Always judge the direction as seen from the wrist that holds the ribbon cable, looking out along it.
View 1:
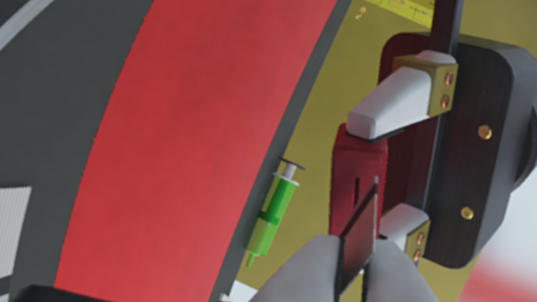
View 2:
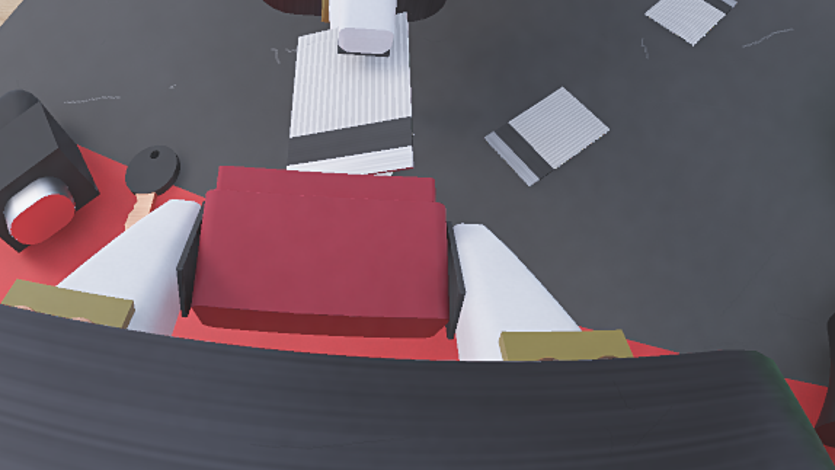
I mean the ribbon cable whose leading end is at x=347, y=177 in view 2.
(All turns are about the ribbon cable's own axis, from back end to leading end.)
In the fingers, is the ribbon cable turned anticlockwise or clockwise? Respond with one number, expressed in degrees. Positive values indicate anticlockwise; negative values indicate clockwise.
-26
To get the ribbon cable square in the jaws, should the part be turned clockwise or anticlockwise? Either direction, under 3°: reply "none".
anticlockwise
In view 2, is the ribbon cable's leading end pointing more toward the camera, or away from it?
toward
